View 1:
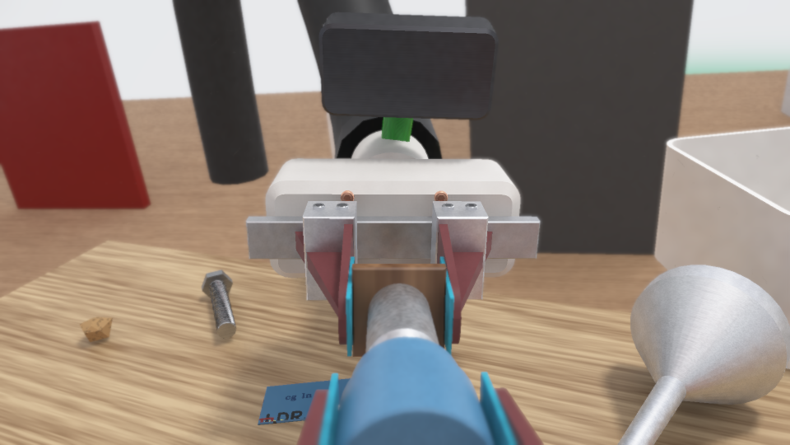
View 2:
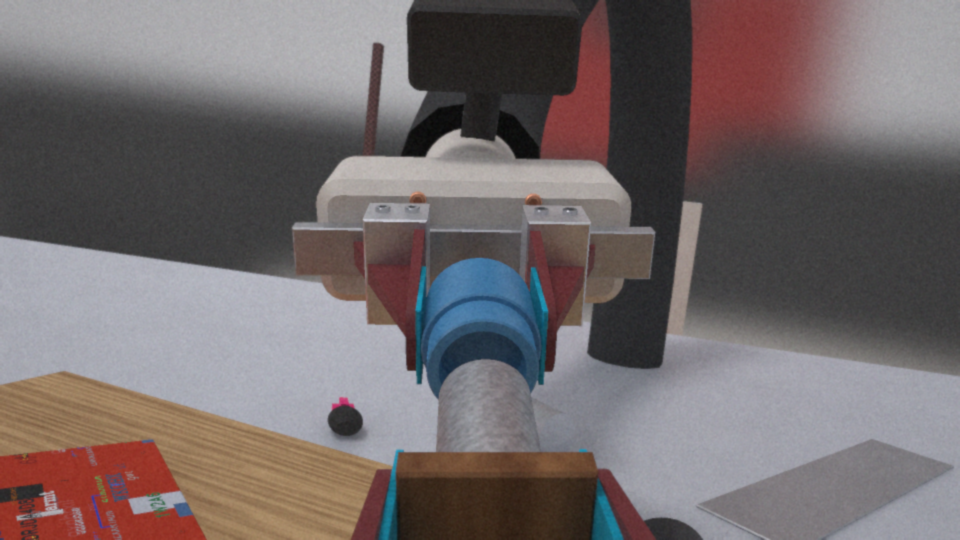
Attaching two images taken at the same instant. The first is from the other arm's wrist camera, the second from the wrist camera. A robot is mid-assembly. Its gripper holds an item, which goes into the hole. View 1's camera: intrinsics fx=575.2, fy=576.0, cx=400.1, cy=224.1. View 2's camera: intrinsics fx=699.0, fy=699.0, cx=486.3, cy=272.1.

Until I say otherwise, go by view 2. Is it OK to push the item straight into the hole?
Yes. It's lined up and straight, so slide it straight in.
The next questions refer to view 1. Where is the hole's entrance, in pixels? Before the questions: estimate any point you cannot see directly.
(406, 389)
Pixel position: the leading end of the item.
(404, 369)
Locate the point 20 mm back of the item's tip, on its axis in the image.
(401, 334)
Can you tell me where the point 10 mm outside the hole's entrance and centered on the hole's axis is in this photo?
(404, 368)
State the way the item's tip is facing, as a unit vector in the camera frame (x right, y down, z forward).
[0.04, 0.19, -0.98]
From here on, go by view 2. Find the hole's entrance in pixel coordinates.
(482, 371)
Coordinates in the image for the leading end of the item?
(484, 395)
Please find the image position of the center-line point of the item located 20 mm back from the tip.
(488, 459)
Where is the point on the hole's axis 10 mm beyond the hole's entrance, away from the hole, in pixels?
(484, 397)
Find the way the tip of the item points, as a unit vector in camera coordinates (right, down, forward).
[-0.04, -0.36, 0.93]
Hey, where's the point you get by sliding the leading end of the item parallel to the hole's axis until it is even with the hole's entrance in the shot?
(482, 371)
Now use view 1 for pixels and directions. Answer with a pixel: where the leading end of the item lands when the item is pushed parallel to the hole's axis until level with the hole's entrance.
(406, 389)
